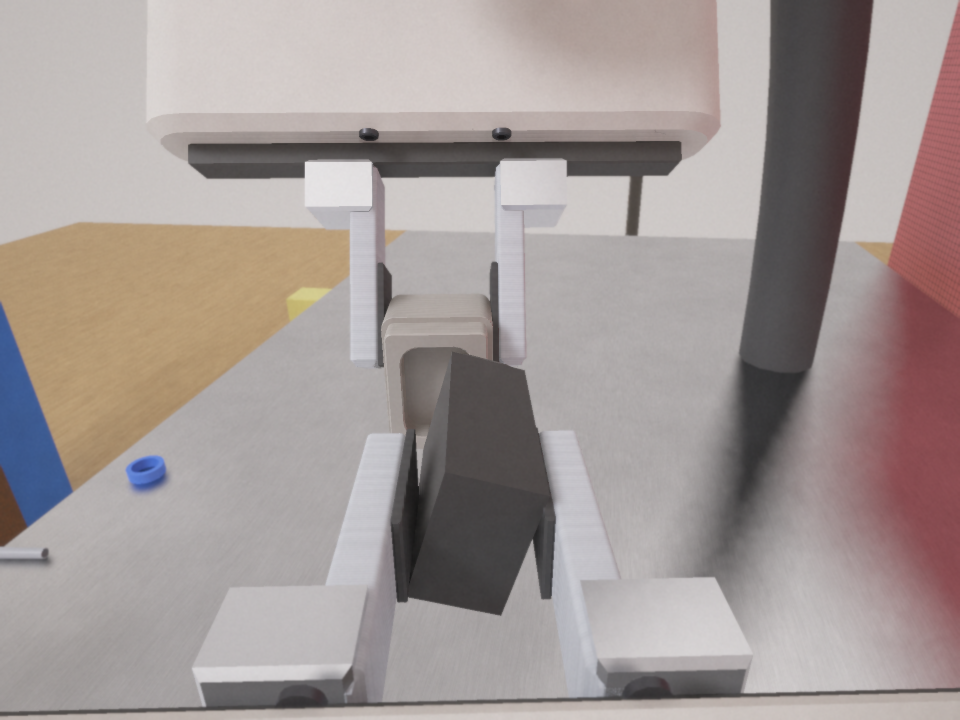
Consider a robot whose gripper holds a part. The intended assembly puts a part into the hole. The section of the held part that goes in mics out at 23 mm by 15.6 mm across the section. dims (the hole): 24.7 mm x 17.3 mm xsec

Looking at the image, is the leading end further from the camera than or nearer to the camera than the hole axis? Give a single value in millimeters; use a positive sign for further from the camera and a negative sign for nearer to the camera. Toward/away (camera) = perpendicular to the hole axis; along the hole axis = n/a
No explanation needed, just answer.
-3.9
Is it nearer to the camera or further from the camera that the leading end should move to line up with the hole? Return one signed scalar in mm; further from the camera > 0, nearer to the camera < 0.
+3.9
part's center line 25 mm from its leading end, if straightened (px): (473, 456)
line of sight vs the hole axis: 27 degrees
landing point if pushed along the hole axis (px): (472, 381)
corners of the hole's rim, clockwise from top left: (399, 348), (472, 347), (473, 436), (405, 437)
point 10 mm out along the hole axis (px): (435, 413)
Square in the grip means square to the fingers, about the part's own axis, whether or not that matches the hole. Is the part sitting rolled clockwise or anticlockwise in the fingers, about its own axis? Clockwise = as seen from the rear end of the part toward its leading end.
clockwise
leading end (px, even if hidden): (472, 397)
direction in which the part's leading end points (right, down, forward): [-0.03, -0.41, 0.91]
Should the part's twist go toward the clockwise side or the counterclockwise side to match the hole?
counterclockwise
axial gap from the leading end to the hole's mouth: 8.4 mm
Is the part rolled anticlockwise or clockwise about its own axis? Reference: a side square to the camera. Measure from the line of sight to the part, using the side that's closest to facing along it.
clockwise
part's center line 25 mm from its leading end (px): (473, 456)
